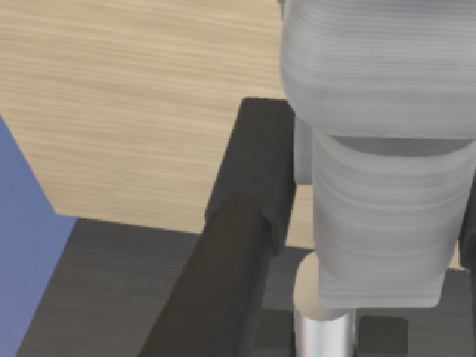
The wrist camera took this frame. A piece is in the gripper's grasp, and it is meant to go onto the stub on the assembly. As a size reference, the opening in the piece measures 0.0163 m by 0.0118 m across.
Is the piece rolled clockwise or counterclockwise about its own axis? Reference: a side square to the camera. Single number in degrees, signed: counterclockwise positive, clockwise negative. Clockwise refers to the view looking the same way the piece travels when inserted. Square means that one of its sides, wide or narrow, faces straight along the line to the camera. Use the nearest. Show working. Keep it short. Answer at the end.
Across its leading end, its midline runs from [321, 246] to [433, 246]
Square to the camera, that would run from [321, 241] to [433, 252]
So it's rolled about 6° counterclockwise
So: 6
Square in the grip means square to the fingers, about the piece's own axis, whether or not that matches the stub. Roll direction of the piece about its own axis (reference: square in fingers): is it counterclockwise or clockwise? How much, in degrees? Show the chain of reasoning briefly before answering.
Across its leading end, its midline runs from [321, 246] to [433, 246]
Square in the fingers, that would run from [321, 242] to [433, 250]
So it's rolled about 5° counterclockwise
So: counterclockwise, 5 degrees
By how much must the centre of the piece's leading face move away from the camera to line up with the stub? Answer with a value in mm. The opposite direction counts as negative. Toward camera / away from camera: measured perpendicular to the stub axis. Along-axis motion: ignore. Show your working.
Leading end at [377, 246], stub at [326, 283]
Gap along the axis ≈ 13.0 mm
Pushed straight on, it lands at [373, 288]
Its miss has a component of 3.5 px towards the camera
Scale that way ≈ 4.57 px/mm
Offset = 3.5 / 4.57 = 0.8 mm
So: 0.8
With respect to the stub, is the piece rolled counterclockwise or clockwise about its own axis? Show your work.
Across its leading end, its midline runs from [321, 246] to [433, 246]
Matched to the stub, that would run from [321, 242] to [433, 250]
So it's rolled about 5° counterclockwise
So: counterclockwise
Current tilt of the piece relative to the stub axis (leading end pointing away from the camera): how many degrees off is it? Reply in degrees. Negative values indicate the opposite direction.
1
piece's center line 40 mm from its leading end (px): [396, 70]
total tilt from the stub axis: 1 degree
